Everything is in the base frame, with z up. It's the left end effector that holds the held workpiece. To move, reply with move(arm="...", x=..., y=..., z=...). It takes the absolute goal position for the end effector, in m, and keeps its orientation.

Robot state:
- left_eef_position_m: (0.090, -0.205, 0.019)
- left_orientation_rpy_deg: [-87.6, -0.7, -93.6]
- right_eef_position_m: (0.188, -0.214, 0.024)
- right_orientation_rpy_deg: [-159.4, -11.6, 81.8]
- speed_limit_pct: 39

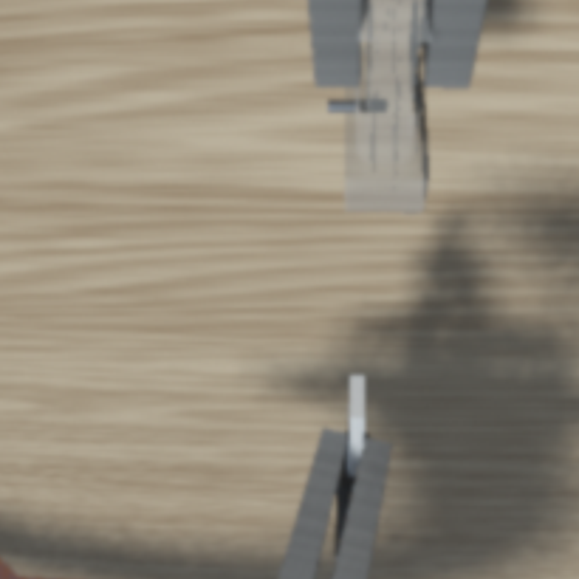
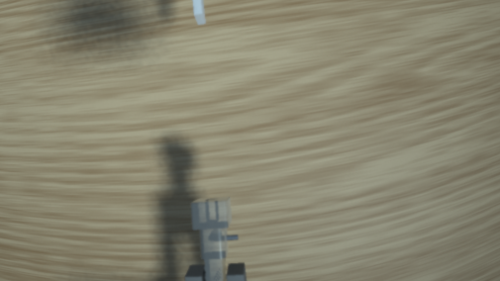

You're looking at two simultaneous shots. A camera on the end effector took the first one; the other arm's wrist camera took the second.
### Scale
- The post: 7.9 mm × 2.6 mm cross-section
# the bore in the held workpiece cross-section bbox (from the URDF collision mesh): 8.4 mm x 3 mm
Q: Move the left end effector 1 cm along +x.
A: move(arm="left", x=0.100, y=-0.205, z=0.019)
